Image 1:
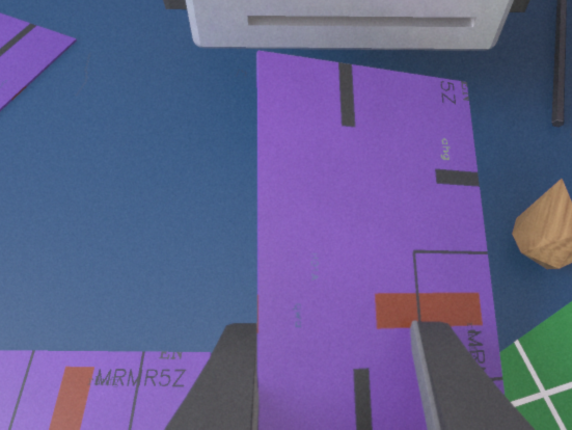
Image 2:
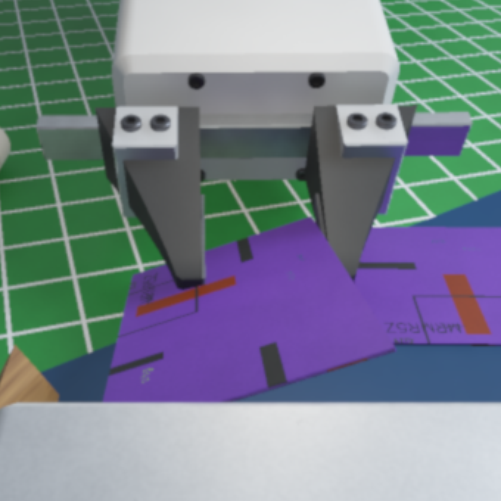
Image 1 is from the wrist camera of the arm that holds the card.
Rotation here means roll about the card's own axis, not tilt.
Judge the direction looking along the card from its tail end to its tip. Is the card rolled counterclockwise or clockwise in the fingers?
Clockwise
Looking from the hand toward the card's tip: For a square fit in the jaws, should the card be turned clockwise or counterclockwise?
Counterclockwise
